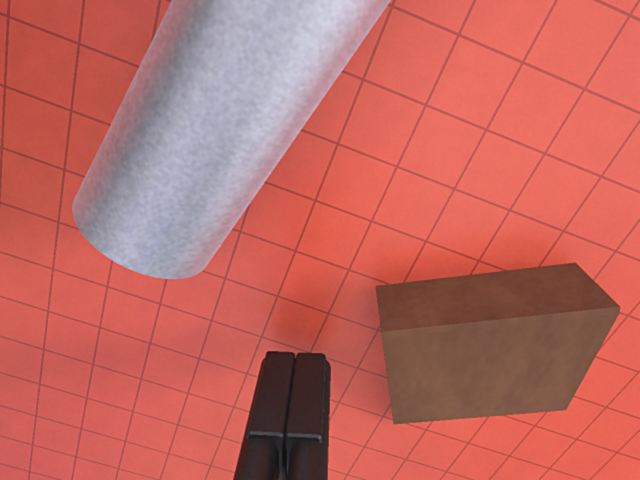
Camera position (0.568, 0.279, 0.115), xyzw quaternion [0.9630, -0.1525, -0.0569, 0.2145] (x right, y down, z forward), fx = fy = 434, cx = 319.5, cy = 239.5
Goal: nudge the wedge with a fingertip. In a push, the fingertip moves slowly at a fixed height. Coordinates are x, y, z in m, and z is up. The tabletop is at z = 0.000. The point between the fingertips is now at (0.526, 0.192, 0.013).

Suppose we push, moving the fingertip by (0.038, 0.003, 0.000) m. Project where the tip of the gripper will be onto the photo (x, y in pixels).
(415, 340)

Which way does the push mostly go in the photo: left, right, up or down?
right

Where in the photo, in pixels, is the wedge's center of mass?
(481, 346)

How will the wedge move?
It slides, and turns clockwise by about 15° (seen from above).

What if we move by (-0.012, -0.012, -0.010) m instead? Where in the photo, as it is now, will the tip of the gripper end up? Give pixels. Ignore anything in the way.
(276, 388)

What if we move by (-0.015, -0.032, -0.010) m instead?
(290, 431)

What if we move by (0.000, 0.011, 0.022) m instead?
(273, 407)

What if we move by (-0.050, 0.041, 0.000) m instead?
(87, 308)

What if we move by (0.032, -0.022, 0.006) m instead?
(419, 421)

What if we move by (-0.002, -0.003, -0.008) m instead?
(297, 368)
